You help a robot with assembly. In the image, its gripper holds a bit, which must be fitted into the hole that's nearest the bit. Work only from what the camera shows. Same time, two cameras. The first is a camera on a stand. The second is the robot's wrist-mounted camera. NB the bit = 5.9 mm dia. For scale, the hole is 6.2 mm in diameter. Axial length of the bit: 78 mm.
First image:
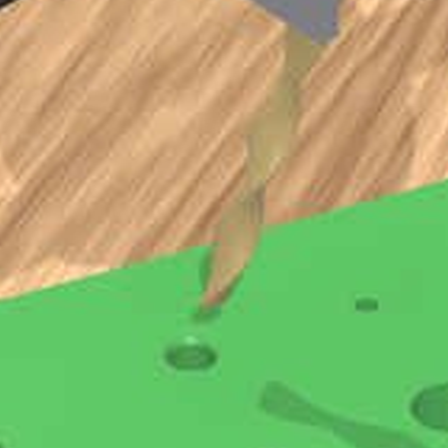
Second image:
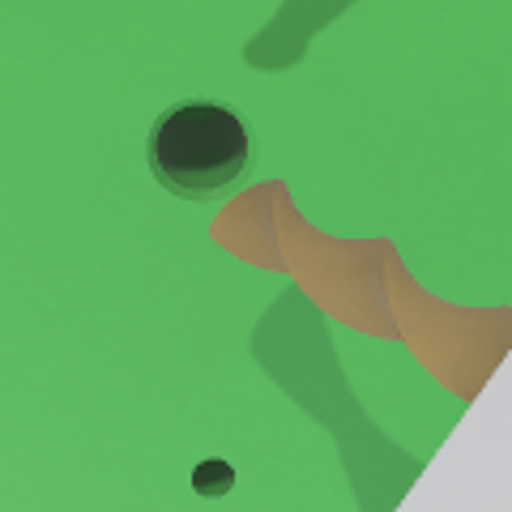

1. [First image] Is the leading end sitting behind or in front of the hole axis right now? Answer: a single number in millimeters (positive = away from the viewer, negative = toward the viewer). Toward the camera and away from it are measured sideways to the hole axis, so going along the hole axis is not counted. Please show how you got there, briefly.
The first image: leading end at (213, 300), hole at (192, 353)
The second image: leading end at (245, 210), hole at (202, 149)
Let g be the gap along the axis, d the offset away from the first image's camera, and s the offset to the right in the first image
s ≈ 2.9 mm
In the first image it looks 6.7 mm out along the axis: 0.81 g + 0.58 d = 6.7
In the second image it looks 4.4 mm out along the axis: 0.27 g - 0.83 d + 0.48 s = 4.4
Solving: g = 8.8 mm, d = -0.8 mm
So: -0.8

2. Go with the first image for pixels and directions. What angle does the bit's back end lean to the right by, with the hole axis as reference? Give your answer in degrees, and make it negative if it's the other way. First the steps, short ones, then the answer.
Leading end at (213, 300)
30 mm back along its center line: (287, 91)
If it were straight, that would be at (208, 98)
The difference has a component of 79.9 px to the right
At about 8.15 px/mm, that's 79.9 / 8.15 = 9.8 mm
Its back end leans asin(9.8 / 30) = 19° that way, so its leading end points to the left
So: 19

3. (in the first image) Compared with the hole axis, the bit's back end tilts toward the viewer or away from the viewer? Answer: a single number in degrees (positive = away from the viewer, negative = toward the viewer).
9

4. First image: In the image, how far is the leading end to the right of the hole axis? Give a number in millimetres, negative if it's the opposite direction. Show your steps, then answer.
Leading end at (213, 300), hole at (192, 353)
Gap along the axis ≈ 8.8 mm
Pushed straight in, it lands at (214, 356)
Its miss has a component of 22.4 px to the right
Scale that way ≈ 7.82 px/mm
Offset = 22.4 / 7.82 = 2.9 mm
So: 2.9

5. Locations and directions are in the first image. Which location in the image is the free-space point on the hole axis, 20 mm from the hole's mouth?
(188, 224)

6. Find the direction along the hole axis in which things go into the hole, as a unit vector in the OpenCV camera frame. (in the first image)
[0.01, 0.80, 0.60]

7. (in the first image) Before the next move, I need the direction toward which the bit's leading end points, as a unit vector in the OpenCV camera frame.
[-0.31, 0.84, 0.43]

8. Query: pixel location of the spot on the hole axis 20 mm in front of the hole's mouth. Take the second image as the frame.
(217, 238)

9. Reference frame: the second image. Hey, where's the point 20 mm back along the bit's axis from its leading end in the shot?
(390, 295)

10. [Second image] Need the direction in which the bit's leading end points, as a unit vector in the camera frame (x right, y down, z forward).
[-0.60, -0.27, 0.76]

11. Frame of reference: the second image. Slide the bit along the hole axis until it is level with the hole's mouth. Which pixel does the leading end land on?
(238, 173)
